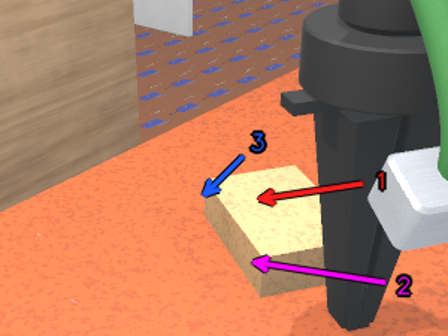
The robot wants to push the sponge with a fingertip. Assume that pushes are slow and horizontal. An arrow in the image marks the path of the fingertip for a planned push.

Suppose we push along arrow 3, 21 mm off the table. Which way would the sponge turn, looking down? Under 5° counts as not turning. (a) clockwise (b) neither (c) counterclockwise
c
